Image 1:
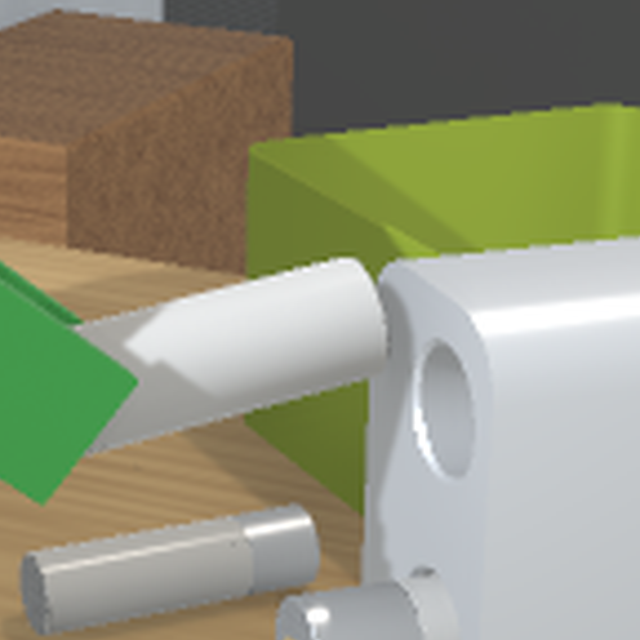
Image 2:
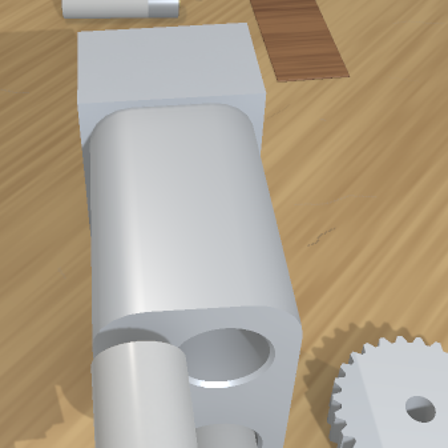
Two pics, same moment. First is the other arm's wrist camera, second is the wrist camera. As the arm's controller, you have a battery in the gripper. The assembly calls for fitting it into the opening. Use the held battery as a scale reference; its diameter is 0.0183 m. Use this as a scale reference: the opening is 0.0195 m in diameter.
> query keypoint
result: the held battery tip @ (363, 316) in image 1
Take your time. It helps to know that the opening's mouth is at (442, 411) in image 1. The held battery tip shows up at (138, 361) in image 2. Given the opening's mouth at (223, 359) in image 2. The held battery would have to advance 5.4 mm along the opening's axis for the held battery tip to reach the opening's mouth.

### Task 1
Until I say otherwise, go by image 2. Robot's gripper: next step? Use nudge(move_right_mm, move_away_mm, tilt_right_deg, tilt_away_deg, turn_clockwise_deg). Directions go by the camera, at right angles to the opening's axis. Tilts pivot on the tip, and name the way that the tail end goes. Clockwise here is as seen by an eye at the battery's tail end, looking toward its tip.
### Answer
nudge(16.8, 10.5, -1, -8, 0)

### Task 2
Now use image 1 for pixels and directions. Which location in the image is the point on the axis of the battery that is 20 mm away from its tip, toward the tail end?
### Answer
(238, 349)

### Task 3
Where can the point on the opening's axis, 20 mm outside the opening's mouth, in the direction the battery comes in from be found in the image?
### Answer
(314, 428)

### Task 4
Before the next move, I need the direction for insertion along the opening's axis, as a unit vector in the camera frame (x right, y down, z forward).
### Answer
[0.92, -0.11, 0.37]

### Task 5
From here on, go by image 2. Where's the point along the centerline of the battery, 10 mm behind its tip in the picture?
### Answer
(143, 412)

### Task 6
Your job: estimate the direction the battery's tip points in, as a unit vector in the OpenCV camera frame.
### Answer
[-0.08, -0.75, 0.66]

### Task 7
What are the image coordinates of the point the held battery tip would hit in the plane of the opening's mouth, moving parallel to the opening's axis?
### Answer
(137, 337)

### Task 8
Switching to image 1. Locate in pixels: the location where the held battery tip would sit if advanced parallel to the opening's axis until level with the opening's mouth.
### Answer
(396, 312)
